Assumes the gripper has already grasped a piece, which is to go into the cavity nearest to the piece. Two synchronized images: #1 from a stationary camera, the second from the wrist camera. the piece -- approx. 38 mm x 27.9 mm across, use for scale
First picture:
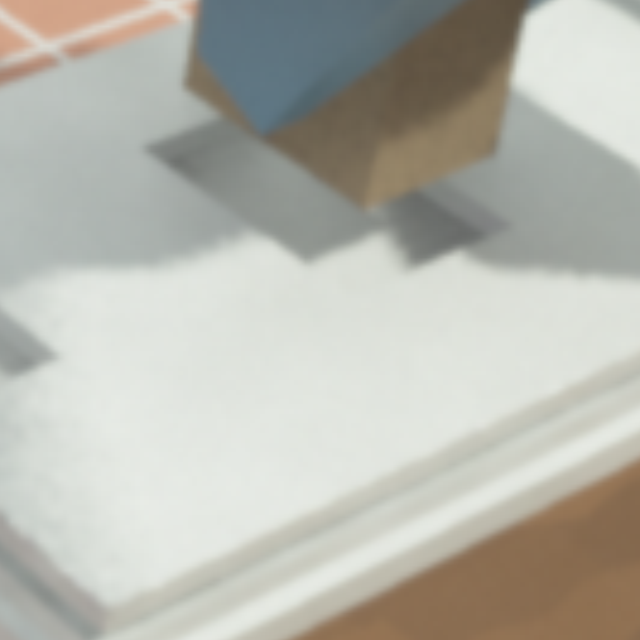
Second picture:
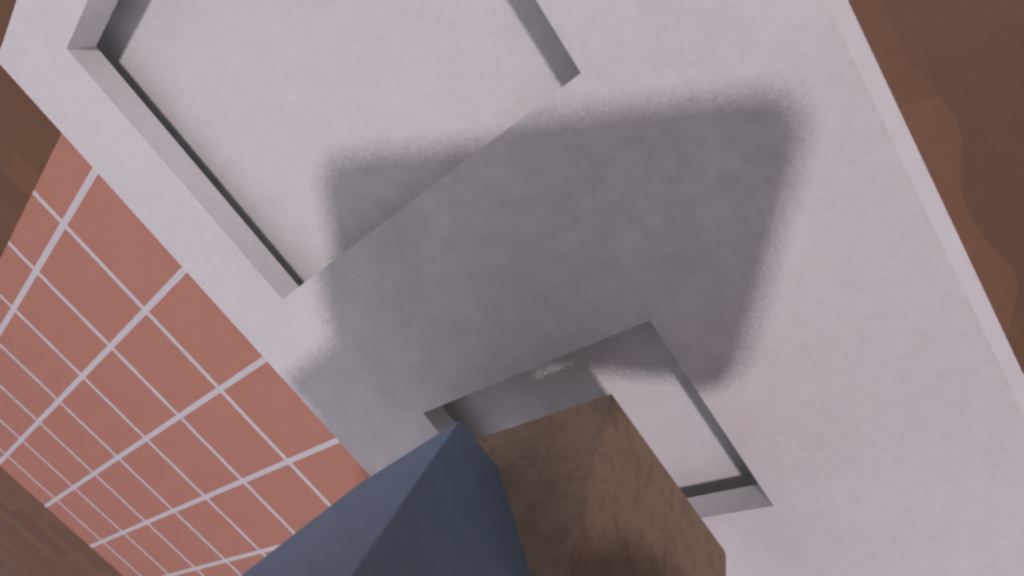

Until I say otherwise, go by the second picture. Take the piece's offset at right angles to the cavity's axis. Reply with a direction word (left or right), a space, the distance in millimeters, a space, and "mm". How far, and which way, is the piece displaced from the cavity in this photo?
left 2 mm
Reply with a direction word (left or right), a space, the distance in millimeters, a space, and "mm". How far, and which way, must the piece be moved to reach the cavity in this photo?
right 2 mm
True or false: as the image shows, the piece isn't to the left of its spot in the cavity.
False
